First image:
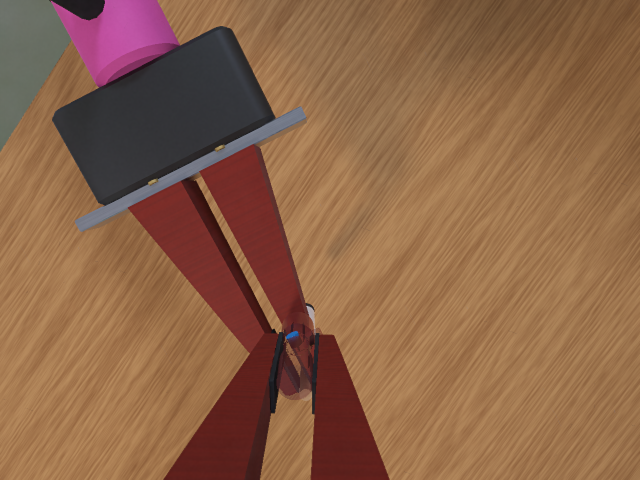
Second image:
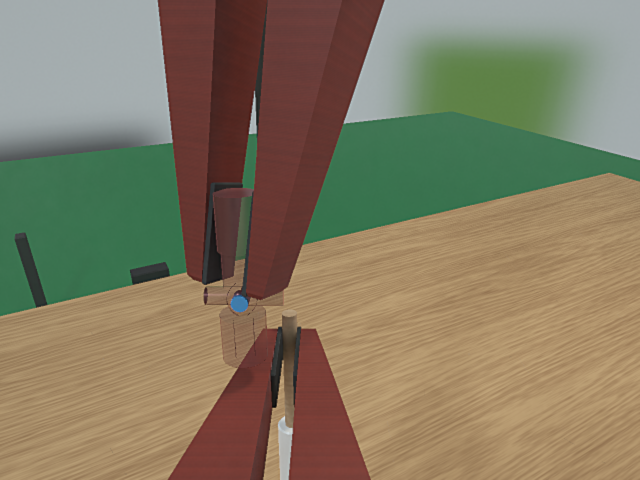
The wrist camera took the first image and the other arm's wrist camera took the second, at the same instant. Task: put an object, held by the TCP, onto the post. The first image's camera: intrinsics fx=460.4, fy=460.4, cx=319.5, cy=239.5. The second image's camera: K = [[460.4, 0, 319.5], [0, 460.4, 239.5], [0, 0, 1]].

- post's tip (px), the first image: (305, 395)
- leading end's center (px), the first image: (297, 326)
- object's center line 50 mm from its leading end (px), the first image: (295, 376)
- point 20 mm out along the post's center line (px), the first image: (305, 417)
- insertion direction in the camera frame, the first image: [-0.03, -0.16, 0.99]
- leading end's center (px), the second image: (245, 355)
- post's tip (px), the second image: (289, 313)
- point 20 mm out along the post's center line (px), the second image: (288, 266)
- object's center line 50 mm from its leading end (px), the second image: (236, 208)
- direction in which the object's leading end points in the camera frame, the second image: [0.00, 0.94, 0.33]
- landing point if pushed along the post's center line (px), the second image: (245, 360)
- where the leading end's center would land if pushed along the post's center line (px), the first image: (298, 325)
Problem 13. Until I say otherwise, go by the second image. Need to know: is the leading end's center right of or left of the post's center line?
left
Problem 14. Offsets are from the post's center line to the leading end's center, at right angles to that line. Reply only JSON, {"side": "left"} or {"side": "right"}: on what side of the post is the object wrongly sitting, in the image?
{"side": "left"}
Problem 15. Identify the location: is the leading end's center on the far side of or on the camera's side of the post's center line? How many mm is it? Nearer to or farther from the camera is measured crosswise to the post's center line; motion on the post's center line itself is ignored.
camera's side, 30.8 mm
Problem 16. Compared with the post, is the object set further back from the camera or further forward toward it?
Further forward
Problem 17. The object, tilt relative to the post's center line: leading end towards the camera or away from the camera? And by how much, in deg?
0°
